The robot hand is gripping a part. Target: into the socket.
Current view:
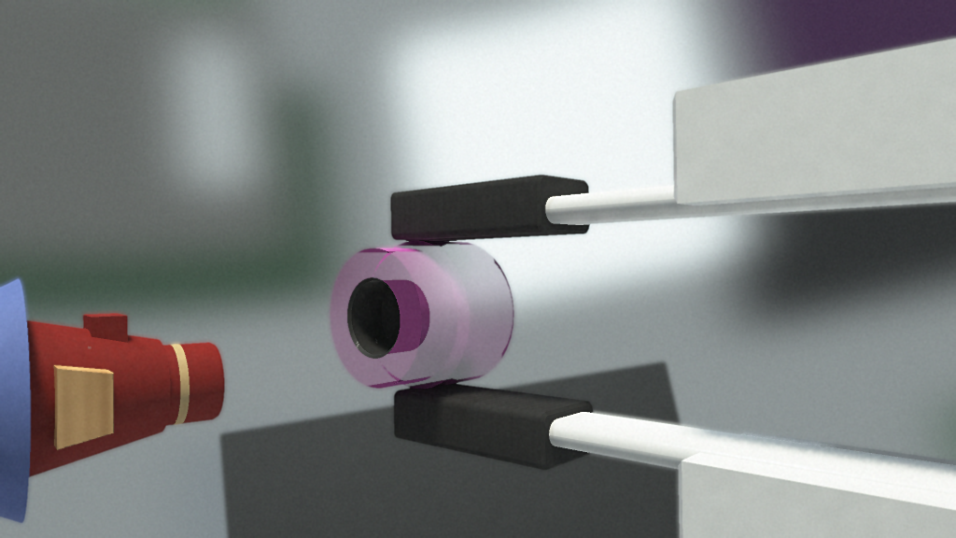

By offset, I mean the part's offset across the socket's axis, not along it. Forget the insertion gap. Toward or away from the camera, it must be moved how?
Toward the camera

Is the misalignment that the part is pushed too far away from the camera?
Yes

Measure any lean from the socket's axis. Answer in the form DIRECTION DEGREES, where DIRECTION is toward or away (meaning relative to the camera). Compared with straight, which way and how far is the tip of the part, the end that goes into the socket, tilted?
toward 12

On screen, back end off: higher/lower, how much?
Higher, 2°

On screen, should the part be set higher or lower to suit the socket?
higher

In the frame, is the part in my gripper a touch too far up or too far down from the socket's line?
down

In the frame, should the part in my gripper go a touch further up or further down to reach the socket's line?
up
